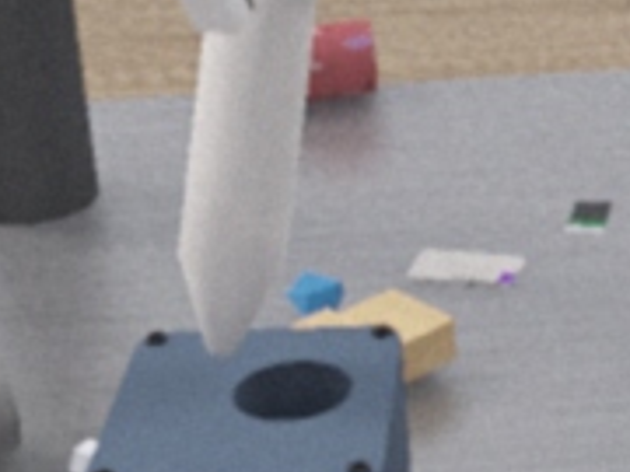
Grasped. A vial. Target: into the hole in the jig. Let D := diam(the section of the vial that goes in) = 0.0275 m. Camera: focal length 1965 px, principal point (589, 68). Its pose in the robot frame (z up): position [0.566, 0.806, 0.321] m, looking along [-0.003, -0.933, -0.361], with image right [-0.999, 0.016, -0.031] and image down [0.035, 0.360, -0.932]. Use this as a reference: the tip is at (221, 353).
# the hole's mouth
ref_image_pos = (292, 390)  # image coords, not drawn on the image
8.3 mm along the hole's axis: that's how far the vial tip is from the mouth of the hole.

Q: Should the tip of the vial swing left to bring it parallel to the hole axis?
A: no

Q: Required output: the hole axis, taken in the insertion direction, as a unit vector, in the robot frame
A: [0.00, 0.00, -1.00]

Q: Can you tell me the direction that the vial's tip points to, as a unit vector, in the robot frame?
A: [0.15, 0.34, -0.93]

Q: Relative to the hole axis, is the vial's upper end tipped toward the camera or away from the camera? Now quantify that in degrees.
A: away, 18°

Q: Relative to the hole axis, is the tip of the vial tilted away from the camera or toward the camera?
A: toward

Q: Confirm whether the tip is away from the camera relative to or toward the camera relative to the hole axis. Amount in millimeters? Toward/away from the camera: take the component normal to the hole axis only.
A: away, 9 mm

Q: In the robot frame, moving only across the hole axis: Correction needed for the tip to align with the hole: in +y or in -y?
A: +y

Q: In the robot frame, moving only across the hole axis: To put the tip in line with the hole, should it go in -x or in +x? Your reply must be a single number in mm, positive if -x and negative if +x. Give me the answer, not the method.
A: 19

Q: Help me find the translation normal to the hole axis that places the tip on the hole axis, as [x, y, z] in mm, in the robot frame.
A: [-18.7, 6.0, 0.0]

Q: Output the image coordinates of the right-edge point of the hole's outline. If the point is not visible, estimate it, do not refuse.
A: (352, 382)

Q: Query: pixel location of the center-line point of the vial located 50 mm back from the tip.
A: (243, 163)

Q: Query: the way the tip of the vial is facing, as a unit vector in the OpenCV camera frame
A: [-0.12, 0.99, 0.02]

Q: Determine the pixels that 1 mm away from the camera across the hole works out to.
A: 1.9

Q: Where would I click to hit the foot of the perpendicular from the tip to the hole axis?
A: (290, 362)

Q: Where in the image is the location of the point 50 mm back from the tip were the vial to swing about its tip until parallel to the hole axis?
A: (201, 178)
